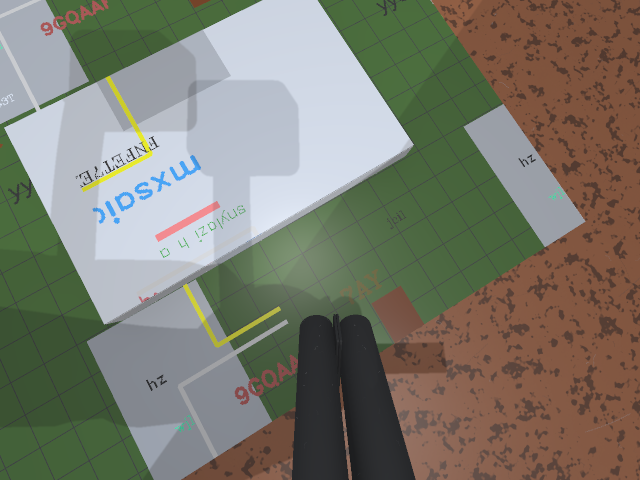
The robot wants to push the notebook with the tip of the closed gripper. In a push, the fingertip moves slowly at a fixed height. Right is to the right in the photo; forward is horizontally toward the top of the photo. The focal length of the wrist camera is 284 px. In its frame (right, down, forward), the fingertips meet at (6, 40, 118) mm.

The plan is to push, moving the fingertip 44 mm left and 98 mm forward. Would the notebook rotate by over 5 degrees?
Yes

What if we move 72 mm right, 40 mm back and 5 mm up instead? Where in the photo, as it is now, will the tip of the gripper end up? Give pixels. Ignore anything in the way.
(522, 444)
